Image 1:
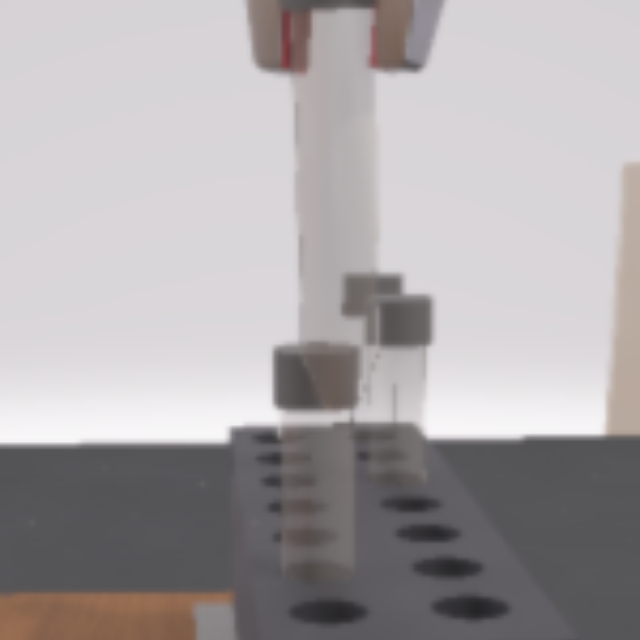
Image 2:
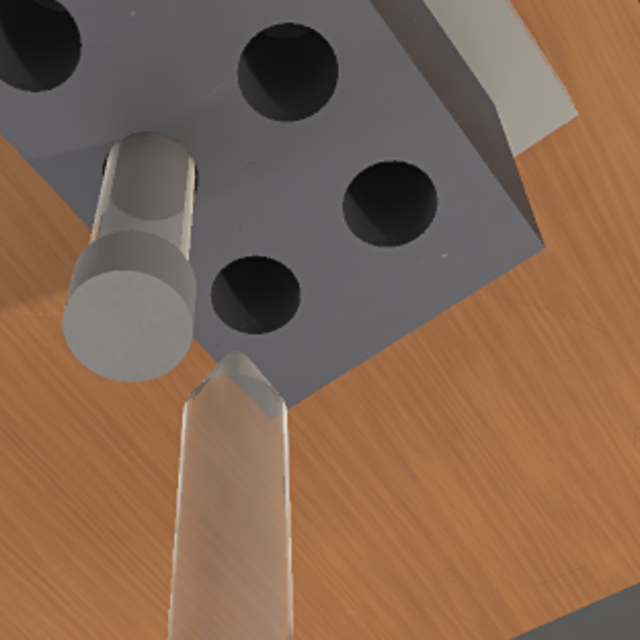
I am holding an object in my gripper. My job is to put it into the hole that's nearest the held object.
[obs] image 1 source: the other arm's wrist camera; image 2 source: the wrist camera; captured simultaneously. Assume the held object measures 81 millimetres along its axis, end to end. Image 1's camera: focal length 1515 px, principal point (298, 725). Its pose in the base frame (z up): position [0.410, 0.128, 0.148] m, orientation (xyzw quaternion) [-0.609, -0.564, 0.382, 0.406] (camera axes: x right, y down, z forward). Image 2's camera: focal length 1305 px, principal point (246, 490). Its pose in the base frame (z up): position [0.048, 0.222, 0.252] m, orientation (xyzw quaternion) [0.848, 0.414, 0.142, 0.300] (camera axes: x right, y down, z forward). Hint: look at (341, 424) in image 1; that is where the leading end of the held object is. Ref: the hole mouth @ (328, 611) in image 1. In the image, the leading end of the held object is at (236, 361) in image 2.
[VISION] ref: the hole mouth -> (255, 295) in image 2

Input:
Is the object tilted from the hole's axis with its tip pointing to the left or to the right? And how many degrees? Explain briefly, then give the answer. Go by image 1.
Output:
Tip at (341, 424)
50 mm back along its center line: (335, 137)
If it were straight, that would be at (342, 137)
The difference has a component of 7.1 px to the left
At about 5.76 px/mm, that's 7.1 / 5.76 = 1.2 mm
Its tail end leans asin(1.2 / 50) = 1° that way, so its tip points to the right
Answer: right, 1 degree

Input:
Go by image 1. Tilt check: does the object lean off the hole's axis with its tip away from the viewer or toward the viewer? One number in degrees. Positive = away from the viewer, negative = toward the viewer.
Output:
+2

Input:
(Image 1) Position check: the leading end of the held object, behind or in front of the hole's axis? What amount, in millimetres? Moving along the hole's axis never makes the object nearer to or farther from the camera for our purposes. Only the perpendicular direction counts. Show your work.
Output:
Image 1: tip at (341, 424), hole at (328, 611)
Image 2: tip at (236, 361), hole at (255, 295)
Let g be the gap along the axis, d the offset away from image 1's camera, and s the offset to the right in image 1
s ≈ 2.5 mm
In image 1 it looks 34.9 mm out along the axis: 0.95 g + 0.31 d = 34.9
In image 2 it looks 9.3 mm out along the axis: 0.5 g - 0.73 d - 0.47 s = 9.3
Solving: g = 33.9 mm, d = 8.8 mm
Answer: behind, 8.8 mm
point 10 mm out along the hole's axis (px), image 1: (328, 560)
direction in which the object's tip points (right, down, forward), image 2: [0.01, -0.66, 0.75]
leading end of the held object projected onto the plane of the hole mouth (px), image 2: (239, 248)
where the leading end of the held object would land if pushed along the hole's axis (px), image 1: (341, 597)

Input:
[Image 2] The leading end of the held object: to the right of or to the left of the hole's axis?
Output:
left

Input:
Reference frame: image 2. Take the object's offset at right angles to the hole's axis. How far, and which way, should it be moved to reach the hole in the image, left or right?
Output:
2.9 mm right

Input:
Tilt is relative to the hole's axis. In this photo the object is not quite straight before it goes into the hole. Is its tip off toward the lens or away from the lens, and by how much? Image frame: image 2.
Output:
Toward the lens, 3°

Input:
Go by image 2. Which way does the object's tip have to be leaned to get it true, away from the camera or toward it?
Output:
Away
